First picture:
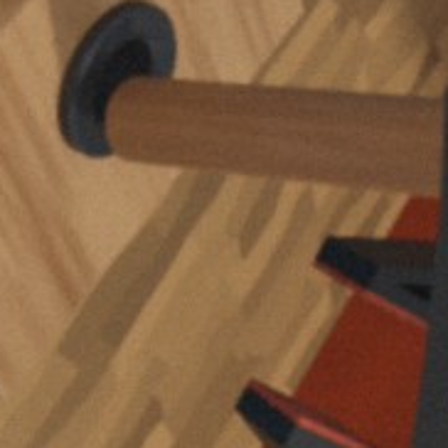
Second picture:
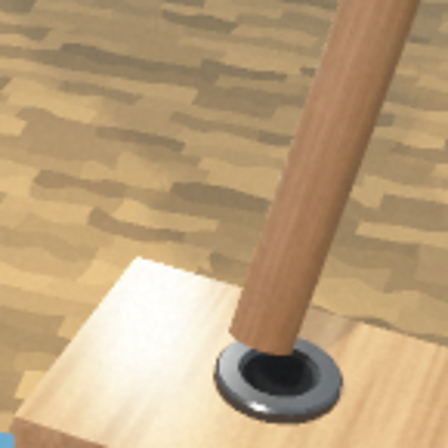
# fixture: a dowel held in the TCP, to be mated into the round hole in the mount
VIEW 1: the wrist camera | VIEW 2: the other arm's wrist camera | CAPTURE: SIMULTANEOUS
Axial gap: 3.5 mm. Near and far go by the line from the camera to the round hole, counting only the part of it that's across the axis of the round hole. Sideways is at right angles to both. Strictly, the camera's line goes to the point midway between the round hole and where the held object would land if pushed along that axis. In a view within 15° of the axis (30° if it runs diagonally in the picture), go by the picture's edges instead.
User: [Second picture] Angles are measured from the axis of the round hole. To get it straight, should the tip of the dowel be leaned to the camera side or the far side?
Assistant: Lean it 19° to the far side.
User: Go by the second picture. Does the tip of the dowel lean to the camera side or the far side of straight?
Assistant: It leans to the camera side, by 19°.
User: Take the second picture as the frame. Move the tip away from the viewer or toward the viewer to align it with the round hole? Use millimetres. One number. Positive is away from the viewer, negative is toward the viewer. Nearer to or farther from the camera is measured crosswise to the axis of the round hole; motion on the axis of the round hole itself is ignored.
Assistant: -0.6
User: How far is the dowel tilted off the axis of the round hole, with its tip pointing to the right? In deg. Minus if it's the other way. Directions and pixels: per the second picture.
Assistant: -9
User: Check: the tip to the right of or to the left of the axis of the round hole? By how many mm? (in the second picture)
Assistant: Left, 2.9 mm
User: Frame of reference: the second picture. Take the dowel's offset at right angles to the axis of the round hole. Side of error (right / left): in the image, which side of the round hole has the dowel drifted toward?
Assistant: Left
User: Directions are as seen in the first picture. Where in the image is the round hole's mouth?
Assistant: (128, 83)
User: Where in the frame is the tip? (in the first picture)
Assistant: (138, 119)
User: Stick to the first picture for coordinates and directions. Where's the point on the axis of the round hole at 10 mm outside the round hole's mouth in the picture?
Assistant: (209, 119)
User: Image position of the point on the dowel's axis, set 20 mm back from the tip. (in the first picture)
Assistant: (293, 133)
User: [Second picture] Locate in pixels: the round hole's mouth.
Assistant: (279, 370)
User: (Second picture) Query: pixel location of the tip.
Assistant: (260, 340)
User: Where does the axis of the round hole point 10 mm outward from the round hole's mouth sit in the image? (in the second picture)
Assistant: (292, 302)
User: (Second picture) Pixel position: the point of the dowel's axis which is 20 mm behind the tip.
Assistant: (317, 178)
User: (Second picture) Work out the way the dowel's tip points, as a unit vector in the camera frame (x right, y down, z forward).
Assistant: [-0.27, 0.84, 0.46]
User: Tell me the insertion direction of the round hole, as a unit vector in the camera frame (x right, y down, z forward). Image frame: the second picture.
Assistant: [-0.06, 0.69, 0.72]
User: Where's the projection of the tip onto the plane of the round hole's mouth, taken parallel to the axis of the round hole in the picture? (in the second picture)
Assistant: (256, 363)
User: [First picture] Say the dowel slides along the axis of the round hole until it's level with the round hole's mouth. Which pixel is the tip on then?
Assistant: (109, 106)
